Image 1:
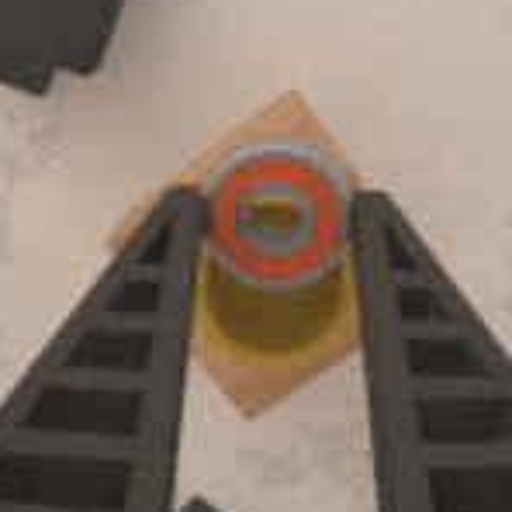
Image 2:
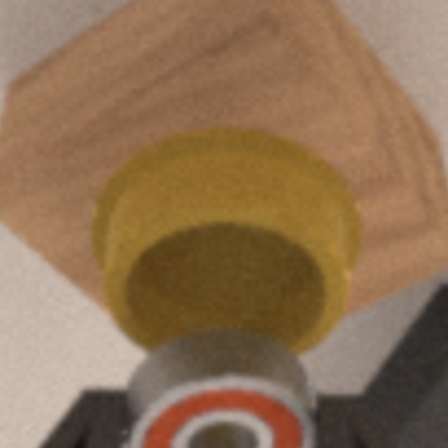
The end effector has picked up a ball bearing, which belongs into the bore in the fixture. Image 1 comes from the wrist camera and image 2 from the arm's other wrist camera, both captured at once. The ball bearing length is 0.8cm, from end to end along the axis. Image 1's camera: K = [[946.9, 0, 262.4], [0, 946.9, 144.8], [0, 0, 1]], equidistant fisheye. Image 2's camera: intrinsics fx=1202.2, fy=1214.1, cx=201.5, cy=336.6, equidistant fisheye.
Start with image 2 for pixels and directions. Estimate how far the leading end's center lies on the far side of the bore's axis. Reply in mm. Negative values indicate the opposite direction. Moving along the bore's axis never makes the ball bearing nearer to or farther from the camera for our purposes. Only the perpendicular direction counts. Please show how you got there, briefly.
Image 2: leading end at (217, 397), bore at (225, 297)
Image 1: leading end at (280, 203), bore at (273, 287)
Let g be the gap along the axis, d the offset away from image 2's camera, and s the offset to the right in image 2
s ≈ -0.8 mm
In image 2 it looks 11.5 mm out along the axis: 0.73 g + 0.68 d = 11.5
In image 1 it looks -12.4 mm out along the axis: 0.3 g - 0.95 d - 0.04 s = -12.4
Solving: g = 2.8 mm, d = 14.0 mm
So: 14.0
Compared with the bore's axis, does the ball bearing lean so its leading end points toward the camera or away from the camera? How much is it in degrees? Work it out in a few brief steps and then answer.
If it were straight, the ball bearing would be seen about 52° from end-on
It's seen about 46° from end-on
Its rear end leans 52 - 46 = 6° toward the camera, so its leading end points away from the camera
So: away, 6°
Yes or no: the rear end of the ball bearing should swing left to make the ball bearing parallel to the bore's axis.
yes
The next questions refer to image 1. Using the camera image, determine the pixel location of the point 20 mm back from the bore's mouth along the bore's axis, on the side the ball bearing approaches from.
(274, 331)
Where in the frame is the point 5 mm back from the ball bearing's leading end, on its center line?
(277, 214)
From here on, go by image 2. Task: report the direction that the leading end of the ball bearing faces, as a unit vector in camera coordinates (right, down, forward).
[-0.08, -0.68, 0.73]
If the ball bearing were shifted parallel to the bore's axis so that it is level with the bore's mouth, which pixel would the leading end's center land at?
(217, 378)
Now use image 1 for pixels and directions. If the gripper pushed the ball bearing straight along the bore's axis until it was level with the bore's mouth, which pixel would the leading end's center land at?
(279, 199)
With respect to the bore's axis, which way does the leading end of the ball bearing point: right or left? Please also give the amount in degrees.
right, 6°
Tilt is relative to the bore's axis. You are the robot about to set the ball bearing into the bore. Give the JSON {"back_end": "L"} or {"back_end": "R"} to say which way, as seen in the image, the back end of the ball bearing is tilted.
{"back_end": "L"}
